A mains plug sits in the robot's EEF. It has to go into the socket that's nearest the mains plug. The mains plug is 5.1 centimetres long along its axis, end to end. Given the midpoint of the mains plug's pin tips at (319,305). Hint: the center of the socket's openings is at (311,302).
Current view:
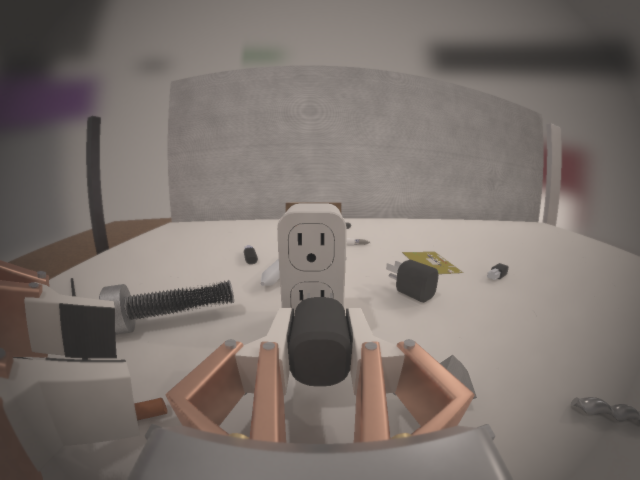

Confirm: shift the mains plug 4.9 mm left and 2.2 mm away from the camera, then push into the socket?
Yes. It's already straight, so go ahead.
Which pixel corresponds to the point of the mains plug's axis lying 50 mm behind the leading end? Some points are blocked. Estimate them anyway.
(319,363)
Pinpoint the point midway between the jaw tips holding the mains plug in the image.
(319,326)
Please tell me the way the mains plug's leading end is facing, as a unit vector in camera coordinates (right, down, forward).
[0.00, -0.26, 0.97]
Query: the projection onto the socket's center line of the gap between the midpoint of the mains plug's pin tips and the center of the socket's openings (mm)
6.4 mm
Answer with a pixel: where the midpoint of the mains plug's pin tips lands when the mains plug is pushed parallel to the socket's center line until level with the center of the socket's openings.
(319,299)
